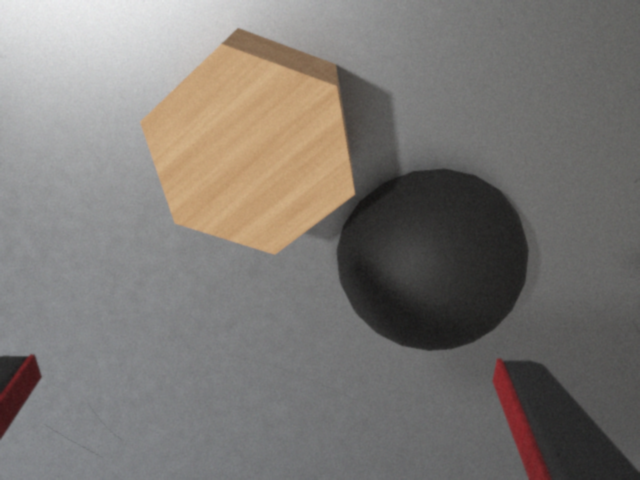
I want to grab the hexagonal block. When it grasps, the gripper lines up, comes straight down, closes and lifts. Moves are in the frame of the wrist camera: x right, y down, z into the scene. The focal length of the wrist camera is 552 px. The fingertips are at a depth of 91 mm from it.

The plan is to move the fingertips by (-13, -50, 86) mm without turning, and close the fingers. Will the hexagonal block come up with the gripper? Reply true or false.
true

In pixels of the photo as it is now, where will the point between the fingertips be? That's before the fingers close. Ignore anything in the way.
(252, 149)

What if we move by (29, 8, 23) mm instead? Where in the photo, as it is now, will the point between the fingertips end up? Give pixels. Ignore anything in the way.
(417, 378)

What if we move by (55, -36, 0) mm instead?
(602, 148)

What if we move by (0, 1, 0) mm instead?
(265, 371)
